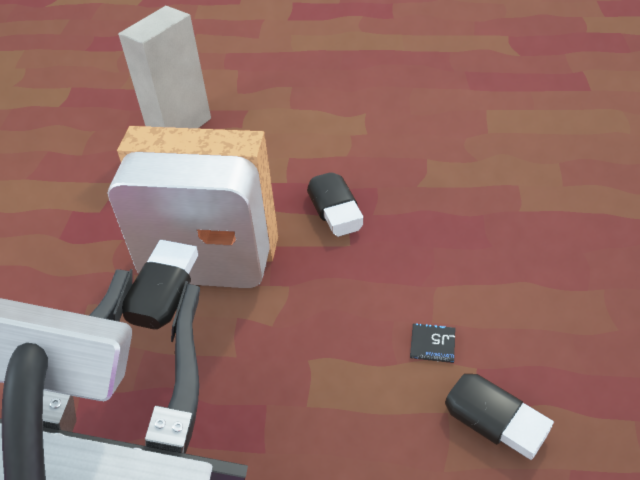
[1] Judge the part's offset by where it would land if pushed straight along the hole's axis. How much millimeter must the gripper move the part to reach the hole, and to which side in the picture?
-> 18.0 mm to the right
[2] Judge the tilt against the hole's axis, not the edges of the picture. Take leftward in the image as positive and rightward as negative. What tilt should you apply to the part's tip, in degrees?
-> 7°
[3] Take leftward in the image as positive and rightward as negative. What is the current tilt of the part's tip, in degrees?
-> -7°
